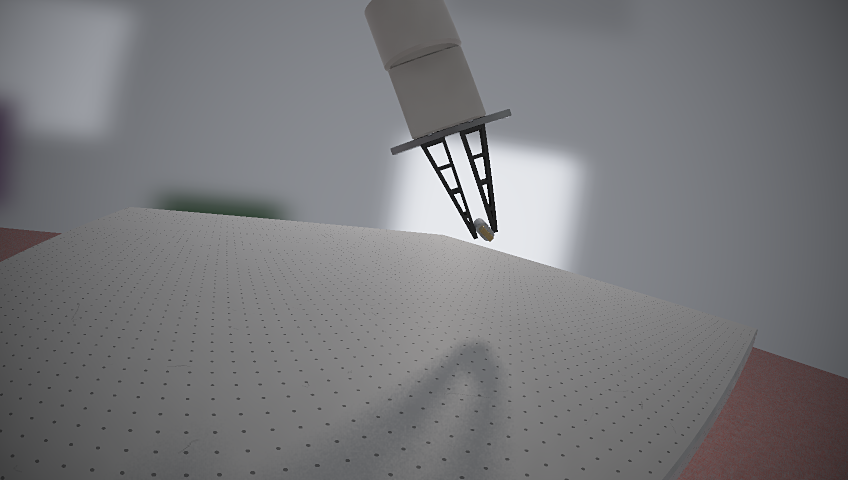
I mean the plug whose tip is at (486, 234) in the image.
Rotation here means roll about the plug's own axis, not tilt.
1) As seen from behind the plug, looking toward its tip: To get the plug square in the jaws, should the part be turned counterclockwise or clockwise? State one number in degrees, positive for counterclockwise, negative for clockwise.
26
